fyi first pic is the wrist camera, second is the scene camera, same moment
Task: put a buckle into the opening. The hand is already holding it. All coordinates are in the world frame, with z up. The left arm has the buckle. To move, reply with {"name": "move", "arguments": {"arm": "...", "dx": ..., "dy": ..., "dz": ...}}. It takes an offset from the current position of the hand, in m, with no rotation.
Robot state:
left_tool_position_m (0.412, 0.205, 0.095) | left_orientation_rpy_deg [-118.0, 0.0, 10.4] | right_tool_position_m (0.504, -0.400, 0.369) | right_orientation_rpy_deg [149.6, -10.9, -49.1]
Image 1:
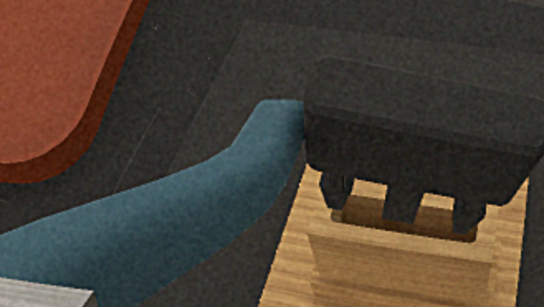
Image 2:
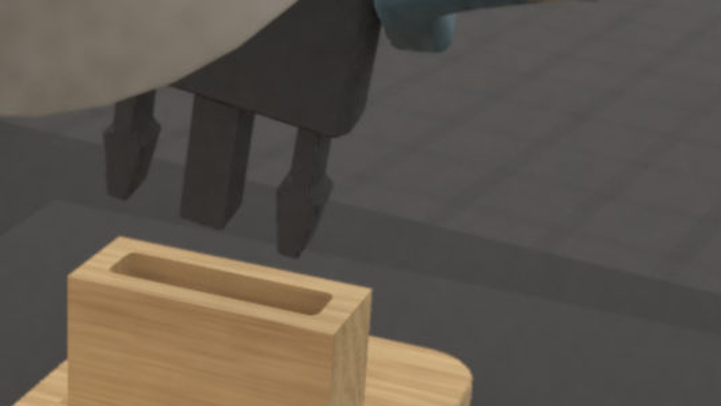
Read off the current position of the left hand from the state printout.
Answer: (0.412, 0.205, 0.095)
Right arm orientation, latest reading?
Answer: [149.6, -10.9, -49.1]
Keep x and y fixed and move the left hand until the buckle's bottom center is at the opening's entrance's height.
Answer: {"name": "move", "arguments": {"arm": "left", "dx": 0.000, "dy": 0.000, "dz": -0.012}}
